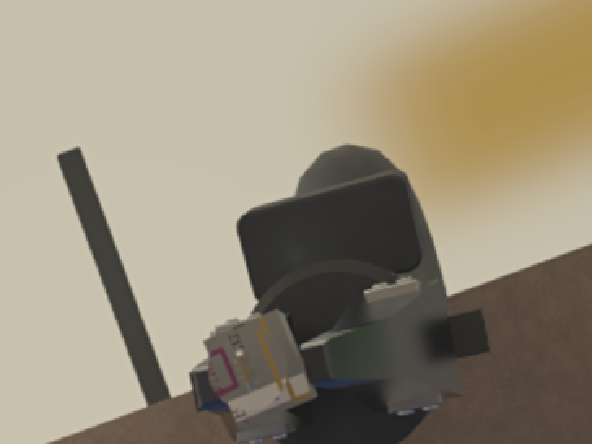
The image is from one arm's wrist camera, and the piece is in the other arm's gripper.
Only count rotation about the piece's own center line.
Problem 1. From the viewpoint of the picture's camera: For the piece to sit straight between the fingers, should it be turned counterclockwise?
No
